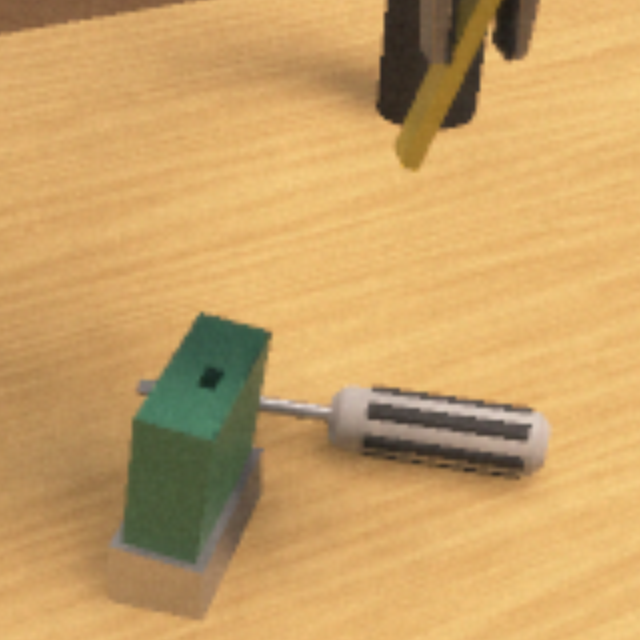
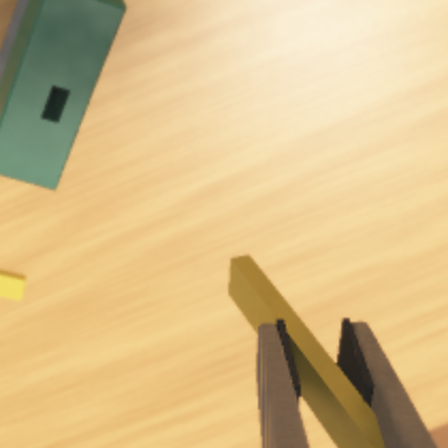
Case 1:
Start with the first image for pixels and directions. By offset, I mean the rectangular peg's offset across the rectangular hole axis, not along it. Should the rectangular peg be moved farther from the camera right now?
Yes

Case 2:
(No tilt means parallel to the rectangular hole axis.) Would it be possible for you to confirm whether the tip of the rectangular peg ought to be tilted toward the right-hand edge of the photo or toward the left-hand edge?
It ought to be tilted toward the right-hand edge.

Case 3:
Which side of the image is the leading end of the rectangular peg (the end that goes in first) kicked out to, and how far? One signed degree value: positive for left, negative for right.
12°

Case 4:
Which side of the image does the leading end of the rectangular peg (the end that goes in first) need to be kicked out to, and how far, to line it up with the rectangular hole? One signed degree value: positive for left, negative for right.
-12°

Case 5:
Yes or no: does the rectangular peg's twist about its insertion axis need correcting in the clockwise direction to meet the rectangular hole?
Yes

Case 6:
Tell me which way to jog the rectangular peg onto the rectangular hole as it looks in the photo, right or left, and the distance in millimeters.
Left, 30 millimeters

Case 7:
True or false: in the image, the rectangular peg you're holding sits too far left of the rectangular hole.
False
